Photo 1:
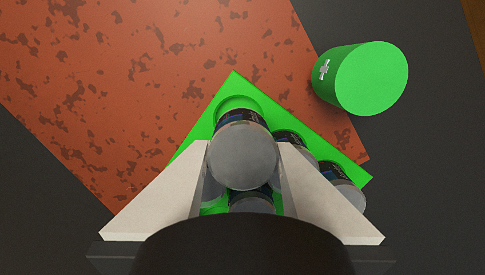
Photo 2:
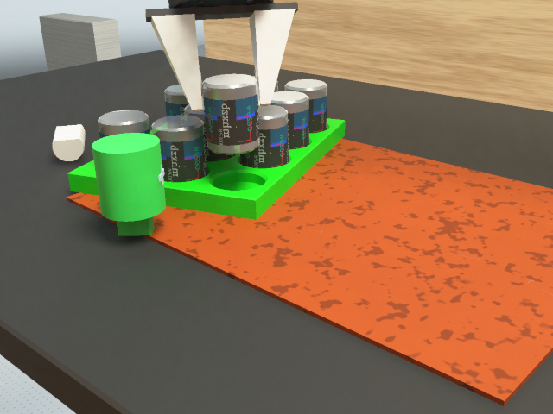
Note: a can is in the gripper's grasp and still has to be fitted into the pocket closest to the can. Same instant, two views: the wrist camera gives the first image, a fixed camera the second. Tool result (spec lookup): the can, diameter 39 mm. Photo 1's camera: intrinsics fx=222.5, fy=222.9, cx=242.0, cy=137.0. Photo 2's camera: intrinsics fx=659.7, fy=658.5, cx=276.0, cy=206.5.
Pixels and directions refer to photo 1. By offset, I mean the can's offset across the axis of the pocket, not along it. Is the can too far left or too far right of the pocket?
right
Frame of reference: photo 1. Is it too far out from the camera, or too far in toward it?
Too far out from the camera, 2 mm.
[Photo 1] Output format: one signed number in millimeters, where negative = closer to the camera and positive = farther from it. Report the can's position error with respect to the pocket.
2
